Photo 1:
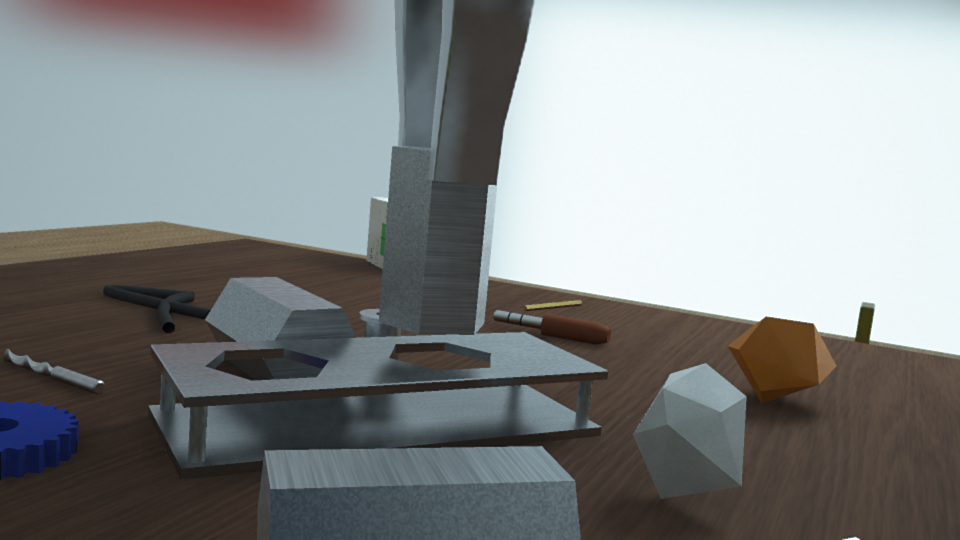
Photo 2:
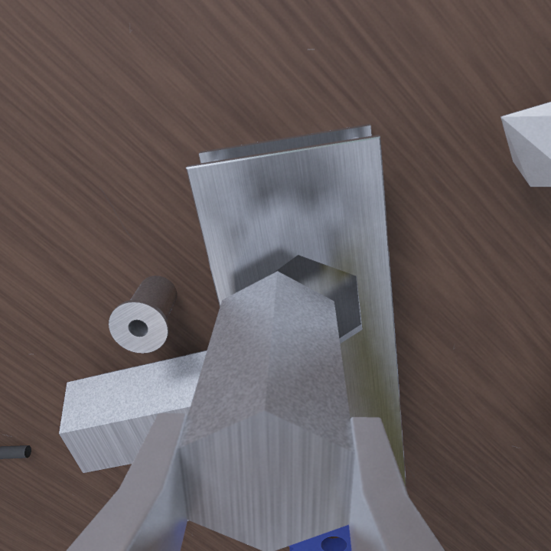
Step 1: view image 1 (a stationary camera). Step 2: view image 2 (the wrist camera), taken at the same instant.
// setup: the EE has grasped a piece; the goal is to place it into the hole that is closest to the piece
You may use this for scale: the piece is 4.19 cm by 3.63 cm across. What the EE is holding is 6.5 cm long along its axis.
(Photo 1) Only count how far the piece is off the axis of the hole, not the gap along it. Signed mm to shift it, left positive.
-4.4 mm
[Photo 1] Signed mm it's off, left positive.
4.4 mm
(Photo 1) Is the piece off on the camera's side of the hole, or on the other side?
the other side
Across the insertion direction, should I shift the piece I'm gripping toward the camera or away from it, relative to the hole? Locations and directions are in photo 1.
I should shift it toward the camera.
